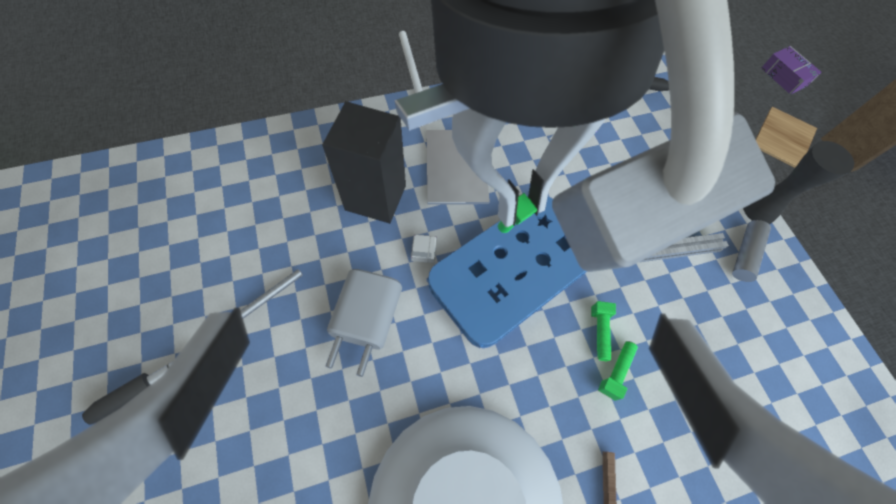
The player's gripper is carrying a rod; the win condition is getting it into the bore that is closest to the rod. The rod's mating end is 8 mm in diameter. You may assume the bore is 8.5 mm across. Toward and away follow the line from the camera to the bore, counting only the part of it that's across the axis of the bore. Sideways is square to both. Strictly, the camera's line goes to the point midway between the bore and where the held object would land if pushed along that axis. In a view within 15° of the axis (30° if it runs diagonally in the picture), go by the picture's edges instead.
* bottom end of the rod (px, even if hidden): (503,227)
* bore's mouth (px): (500,252)
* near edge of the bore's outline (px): (498,257)
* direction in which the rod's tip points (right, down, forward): [-0.16, 0.25, 0.95]
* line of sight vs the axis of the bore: 26°
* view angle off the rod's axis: 24°
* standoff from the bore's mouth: 27.8 mm
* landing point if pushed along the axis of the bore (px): (497,246)
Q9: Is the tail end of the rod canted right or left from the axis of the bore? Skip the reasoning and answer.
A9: right
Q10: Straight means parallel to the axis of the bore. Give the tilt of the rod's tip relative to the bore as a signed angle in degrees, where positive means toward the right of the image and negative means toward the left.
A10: -10°
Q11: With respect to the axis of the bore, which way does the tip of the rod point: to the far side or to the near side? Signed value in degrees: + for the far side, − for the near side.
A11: 7
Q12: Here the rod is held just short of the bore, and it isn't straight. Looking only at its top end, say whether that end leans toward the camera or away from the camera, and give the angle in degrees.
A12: Toward the camera, 7°
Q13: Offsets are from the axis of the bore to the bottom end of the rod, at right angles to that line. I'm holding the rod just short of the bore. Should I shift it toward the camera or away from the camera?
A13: I should shift it toward the camera.
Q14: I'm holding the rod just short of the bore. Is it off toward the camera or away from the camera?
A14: It's off away from the camera.
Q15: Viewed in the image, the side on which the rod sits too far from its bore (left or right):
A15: Left
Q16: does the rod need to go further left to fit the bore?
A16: no
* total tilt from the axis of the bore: 12°
